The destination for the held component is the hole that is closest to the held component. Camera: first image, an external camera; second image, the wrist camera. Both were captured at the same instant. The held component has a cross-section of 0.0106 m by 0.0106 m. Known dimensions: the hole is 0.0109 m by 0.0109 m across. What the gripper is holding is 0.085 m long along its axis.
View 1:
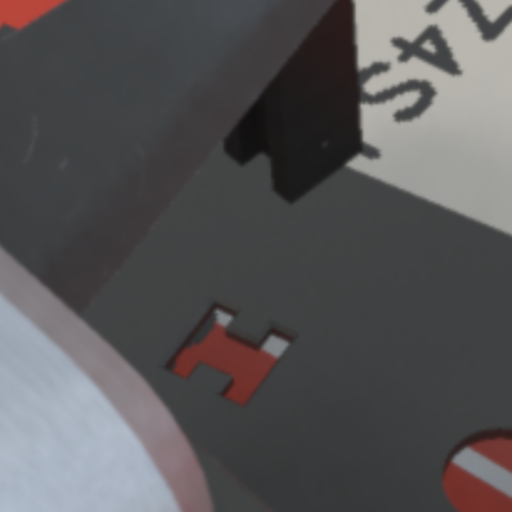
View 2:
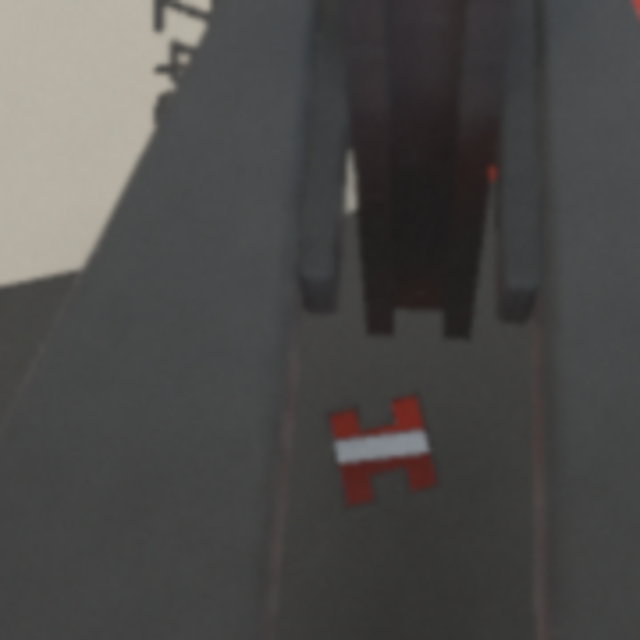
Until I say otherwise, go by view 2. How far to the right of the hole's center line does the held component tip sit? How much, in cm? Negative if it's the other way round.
0.4
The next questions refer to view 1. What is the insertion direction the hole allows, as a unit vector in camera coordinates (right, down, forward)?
[0.07, 0.74, 0.67]
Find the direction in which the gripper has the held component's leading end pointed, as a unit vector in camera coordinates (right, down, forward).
[0.07, 0.74, 0.67]
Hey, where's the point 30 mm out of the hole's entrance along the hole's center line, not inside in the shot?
(207, 174)
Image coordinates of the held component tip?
(293, 152)
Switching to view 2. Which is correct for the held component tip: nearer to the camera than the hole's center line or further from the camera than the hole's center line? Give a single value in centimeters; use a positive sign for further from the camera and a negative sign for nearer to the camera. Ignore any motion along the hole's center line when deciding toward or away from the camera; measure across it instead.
0.9
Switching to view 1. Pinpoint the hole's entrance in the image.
(228, 349)
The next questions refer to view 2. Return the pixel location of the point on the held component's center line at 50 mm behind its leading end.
(426, 29)
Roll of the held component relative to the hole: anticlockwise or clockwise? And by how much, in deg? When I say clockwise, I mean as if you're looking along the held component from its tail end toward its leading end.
clockwise, 16 deg
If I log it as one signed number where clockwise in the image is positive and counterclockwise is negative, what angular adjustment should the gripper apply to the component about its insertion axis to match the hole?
-16°
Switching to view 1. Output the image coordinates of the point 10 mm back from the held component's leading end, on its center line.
(288, 87)
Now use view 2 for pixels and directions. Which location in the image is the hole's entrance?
(382, 446)
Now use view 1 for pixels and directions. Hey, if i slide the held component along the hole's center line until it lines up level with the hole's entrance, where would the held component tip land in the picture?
(308, 324)
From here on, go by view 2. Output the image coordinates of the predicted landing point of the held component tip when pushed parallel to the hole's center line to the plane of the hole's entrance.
(417, 374)
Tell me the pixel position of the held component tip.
(420, 288)
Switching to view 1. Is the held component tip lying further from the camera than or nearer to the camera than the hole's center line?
further
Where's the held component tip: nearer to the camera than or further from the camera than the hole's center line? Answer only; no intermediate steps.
further
